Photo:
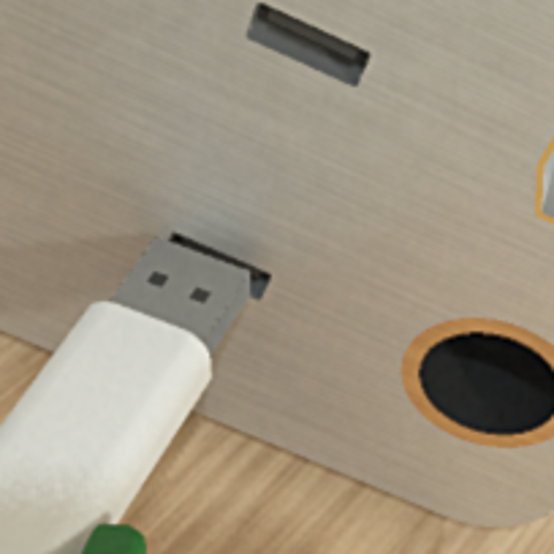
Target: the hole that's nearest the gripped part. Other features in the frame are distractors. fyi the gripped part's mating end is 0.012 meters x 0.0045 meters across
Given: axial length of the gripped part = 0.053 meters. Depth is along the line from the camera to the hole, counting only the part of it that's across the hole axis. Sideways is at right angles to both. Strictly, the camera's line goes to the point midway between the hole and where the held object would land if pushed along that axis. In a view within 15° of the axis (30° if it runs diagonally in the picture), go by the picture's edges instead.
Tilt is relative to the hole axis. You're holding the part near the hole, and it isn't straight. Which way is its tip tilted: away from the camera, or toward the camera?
toward
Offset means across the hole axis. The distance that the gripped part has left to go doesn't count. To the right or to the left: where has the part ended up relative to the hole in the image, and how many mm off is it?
To the left, 1.4 mm
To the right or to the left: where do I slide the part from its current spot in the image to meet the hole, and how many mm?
To the right, 1.4 mm
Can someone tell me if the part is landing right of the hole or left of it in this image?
It's landing left of it.
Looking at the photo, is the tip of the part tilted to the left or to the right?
To the right.
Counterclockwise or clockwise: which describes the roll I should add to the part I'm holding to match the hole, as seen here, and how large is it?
Clockwise, 15°.
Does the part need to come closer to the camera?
No.
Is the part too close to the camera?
Yes.
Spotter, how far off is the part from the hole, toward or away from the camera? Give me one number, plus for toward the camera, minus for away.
+0.7 mm
